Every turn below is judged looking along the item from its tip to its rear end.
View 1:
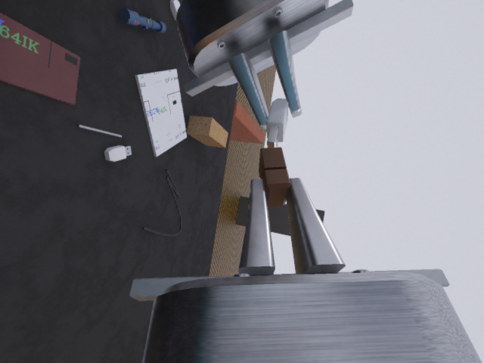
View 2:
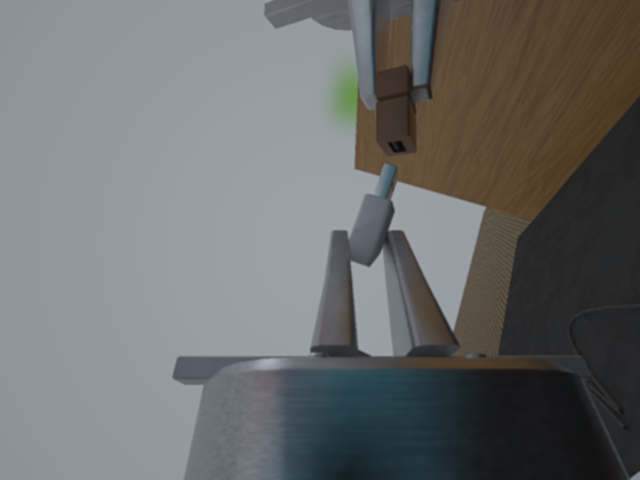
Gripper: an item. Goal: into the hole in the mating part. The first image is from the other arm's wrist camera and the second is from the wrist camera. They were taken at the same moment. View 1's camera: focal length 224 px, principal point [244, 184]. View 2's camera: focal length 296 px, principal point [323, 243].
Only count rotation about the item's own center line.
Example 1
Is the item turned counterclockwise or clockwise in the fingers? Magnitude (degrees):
Clockwise, 18°
